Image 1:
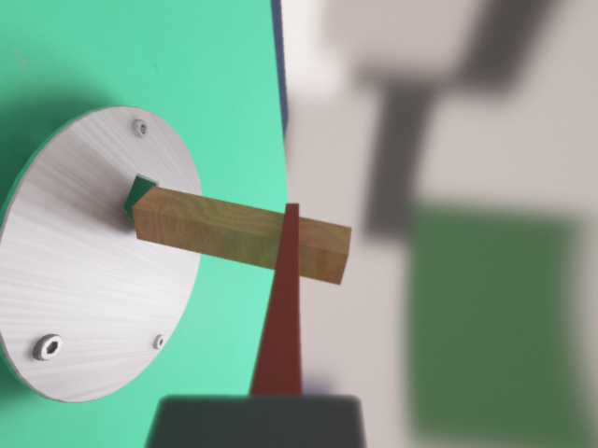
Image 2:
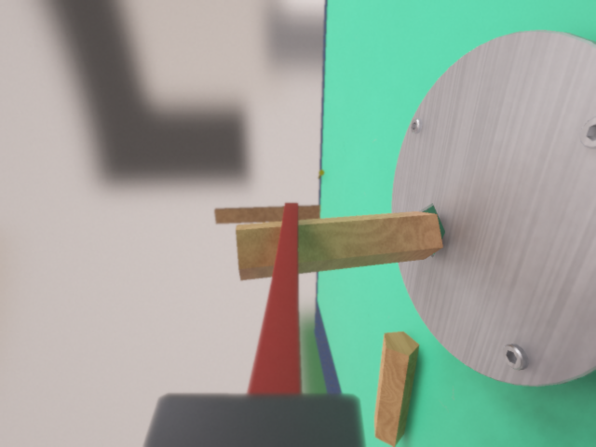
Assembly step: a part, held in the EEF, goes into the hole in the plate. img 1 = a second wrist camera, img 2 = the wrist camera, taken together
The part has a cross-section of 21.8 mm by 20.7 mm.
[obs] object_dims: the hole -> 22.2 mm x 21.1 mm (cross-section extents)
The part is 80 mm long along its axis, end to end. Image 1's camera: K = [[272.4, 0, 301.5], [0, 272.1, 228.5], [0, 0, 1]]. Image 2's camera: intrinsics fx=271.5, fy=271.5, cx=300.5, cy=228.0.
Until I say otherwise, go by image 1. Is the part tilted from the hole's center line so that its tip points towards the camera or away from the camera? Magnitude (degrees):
2 deg away
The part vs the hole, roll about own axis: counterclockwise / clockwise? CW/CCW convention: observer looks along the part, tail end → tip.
clockwise
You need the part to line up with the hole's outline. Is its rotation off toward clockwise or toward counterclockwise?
It's off toward clockwise.
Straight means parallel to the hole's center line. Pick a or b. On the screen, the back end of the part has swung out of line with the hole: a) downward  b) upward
a
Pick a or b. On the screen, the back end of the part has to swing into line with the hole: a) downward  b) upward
b
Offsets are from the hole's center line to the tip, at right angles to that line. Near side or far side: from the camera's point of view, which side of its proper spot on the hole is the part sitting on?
Near side
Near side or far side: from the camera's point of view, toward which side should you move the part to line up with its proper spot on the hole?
Far side
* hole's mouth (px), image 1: [145, 202]
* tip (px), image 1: [150, 214]
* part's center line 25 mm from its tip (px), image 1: [209, 226]
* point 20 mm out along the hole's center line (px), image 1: [192, 207]
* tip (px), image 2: [425, 233]
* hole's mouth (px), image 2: [427, 229]
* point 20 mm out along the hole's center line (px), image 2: [385, 231]
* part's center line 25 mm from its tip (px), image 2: [372, 238]
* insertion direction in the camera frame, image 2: [0.99, -0.04, 0.11]
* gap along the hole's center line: 4 mm
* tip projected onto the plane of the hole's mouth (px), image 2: [433, 233]
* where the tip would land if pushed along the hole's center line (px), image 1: [141, 213]
